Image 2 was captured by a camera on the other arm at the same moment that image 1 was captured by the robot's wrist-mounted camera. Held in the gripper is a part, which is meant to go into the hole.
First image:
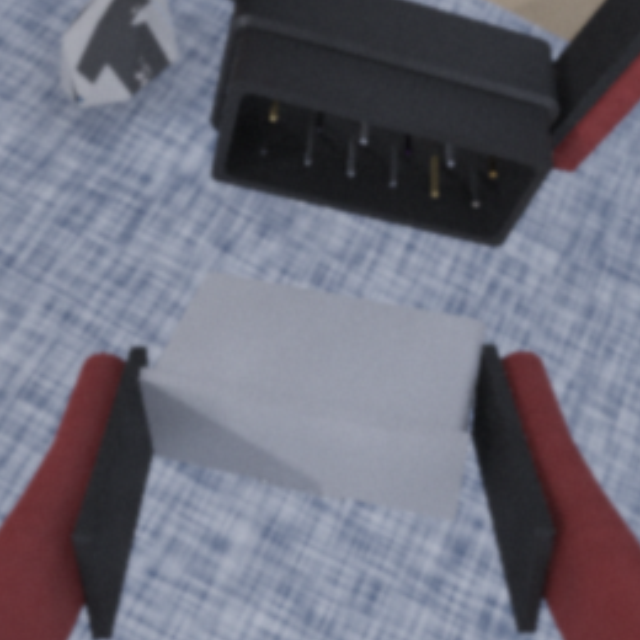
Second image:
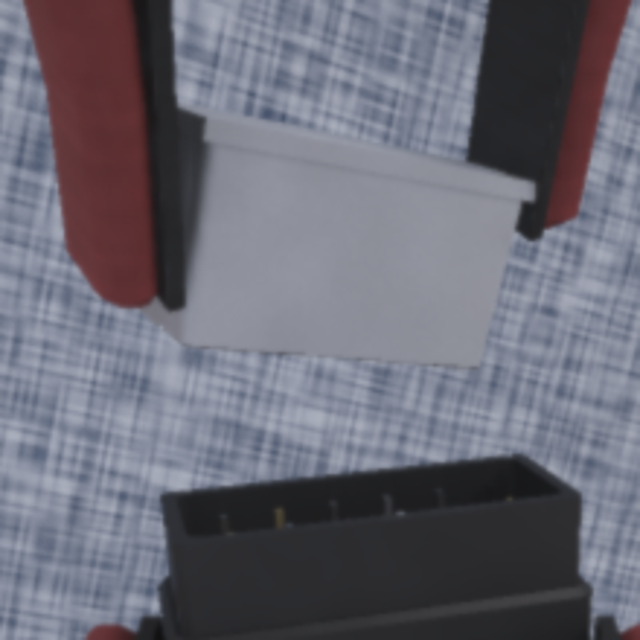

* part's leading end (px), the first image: [342, 332]
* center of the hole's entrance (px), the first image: [378, 171]
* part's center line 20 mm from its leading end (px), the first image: [301, 440]
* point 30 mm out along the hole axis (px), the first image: [369, 359]
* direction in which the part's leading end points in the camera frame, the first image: [0.25, -0.69, 0.68]
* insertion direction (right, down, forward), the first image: [0.05, -0.81, 0.58]
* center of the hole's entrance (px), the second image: [366, 494]
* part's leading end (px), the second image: [315, 340]
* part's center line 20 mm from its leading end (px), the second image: [350, 159]
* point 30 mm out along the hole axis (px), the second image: [352, 193]
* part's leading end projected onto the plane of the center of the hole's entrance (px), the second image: [322, 452]
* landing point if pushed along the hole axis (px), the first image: [347, 258]
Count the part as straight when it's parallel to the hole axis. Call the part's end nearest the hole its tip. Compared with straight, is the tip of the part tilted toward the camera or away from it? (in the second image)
The tip is tilted 3° away from the camera.
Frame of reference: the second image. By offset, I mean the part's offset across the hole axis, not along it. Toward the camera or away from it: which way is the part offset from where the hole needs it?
Away
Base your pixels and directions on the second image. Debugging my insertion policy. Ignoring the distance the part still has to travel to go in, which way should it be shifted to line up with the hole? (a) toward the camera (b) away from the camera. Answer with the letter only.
a
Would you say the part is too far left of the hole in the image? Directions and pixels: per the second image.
Yes
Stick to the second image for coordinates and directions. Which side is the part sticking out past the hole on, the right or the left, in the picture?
left
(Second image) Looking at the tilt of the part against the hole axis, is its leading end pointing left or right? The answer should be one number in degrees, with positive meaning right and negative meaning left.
-14
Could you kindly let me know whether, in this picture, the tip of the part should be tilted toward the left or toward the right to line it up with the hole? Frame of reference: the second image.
The tip should be tilted toward the right.
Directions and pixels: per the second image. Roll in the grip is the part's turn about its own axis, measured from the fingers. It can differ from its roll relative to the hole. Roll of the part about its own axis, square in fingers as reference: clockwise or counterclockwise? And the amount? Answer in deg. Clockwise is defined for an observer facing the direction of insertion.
0 degrees
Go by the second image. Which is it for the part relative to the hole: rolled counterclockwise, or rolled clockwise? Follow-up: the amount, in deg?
counterclockwise, 17 degrees
